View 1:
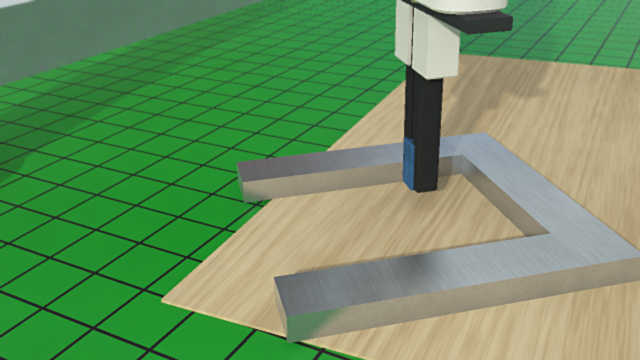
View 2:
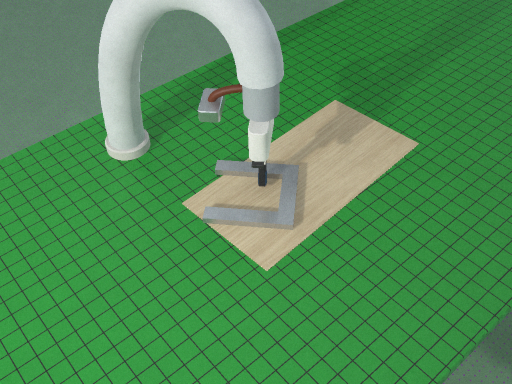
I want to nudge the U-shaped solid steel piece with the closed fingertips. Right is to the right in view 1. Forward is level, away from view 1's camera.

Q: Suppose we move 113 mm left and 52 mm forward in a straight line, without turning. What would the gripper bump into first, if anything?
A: The U-shaped solid steel piece
